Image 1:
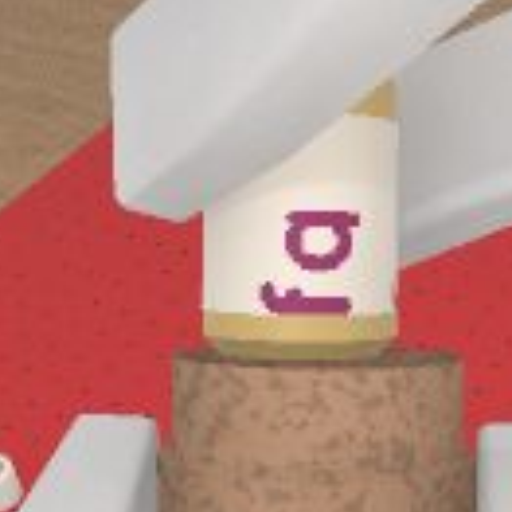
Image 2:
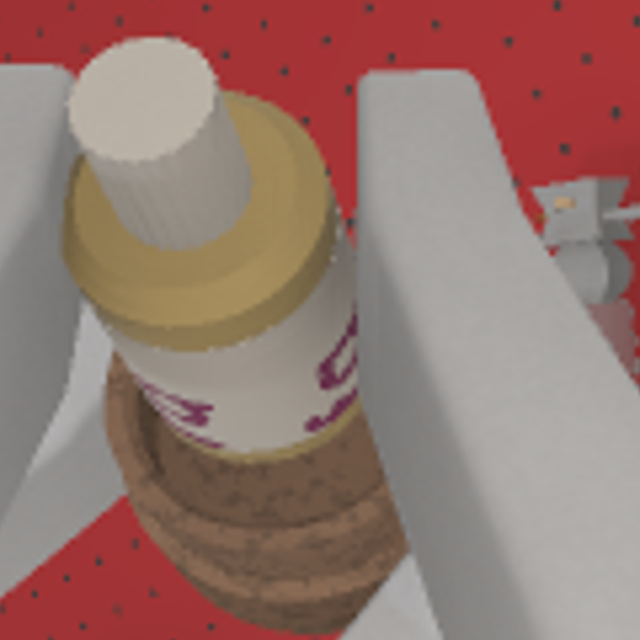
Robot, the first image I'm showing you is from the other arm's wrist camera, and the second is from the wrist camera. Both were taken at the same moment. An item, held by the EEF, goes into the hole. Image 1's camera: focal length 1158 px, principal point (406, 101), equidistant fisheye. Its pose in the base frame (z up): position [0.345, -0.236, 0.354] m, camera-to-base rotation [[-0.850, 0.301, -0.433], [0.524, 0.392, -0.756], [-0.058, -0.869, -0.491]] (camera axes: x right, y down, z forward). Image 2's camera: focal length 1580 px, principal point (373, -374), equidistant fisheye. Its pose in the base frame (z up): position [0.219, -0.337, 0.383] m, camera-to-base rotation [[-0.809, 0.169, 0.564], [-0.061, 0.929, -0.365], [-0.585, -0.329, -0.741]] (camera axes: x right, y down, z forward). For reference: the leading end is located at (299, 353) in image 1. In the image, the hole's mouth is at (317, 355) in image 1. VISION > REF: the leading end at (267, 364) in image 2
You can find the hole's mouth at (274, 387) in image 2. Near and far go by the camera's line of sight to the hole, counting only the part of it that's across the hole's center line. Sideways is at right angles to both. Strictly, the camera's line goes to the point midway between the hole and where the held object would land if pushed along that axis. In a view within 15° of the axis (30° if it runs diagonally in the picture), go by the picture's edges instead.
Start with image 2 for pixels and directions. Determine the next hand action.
Move the item 2.3 mm toward the viewer. Then push it straight in.
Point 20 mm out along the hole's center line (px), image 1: (319, 168)
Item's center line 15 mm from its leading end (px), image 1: (300, 213)
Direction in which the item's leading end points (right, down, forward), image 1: [-0.01, 0.99, -0.13]
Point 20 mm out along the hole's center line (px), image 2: (224, 284)
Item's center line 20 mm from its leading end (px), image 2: (216, 259)
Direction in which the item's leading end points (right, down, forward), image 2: [0.14, 0.77, 0.62]
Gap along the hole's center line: 0.2 mm
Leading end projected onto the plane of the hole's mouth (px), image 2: (267, 365)
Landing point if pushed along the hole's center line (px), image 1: (299, 354)

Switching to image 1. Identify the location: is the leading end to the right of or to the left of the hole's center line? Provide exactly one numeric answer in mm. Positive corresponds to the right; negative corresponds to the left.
-2.0

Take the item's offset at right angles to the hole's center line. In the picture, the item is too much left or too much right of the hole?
Too much left

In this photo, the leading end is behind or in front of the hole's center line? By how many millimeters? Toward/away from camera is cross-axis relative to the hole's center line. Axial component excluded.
1.2 mm behind

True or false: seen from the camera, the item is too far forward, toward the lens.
False
